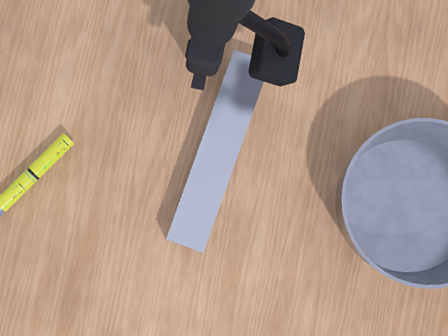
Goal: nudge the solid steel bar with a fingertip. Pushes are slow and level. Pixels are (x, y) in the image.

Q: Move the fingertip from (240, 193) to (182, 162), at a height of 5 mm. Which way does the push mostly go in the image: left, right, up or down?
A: left

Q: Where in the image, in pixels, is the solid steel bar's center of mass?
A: (217, 151)

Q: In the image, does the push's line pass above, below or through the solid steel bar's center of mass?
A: Below it

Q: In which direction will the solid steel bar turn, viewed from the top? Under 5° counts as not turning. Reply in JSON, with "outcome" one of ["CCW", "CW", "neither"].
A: {"outcome": "CW"}
